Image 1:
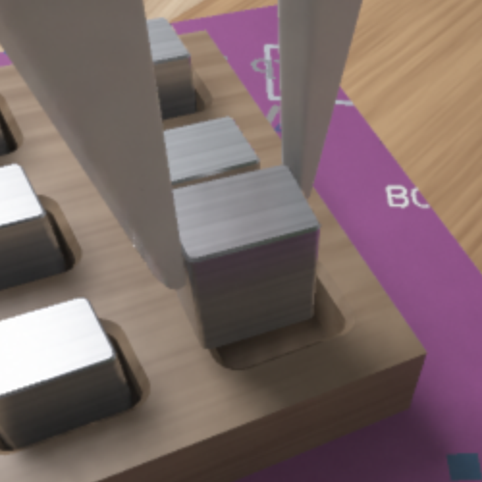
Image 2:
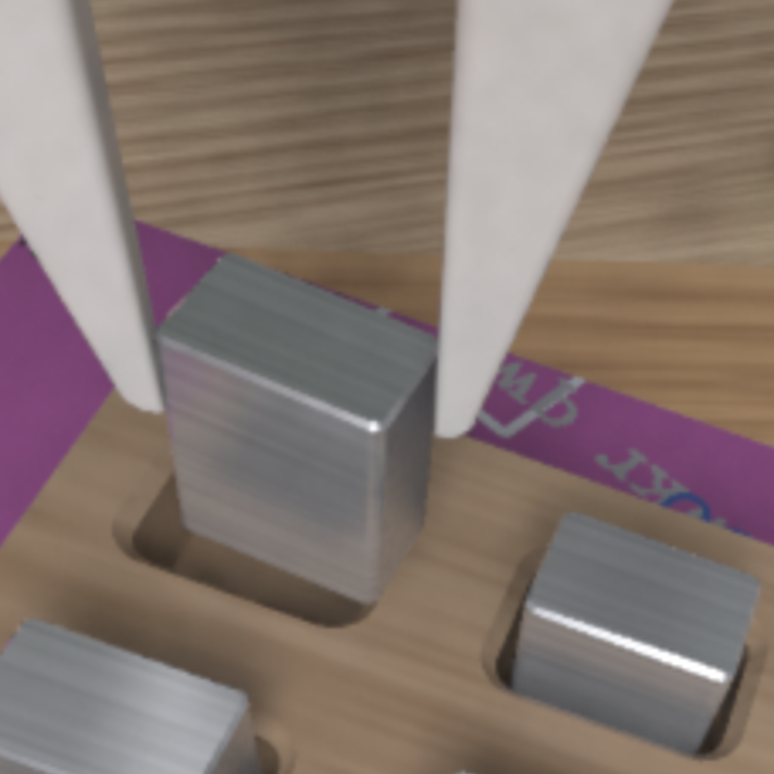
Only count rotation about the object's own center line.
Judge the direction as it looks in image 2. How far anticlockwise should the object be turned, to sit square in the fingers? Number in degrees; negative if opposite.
22.6
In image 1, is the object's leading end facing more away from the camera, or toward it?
away
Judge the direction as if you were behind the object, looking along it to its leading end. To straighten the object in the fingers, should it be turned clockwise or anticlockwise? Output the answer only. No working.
anticlockwise
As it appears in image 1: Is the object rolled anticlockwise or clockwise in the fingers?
clockwise
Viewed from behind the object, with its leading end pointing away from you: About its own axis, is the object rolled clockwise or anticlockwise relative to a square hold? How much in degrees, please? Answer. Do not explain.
clockwise, 22.6 degrees
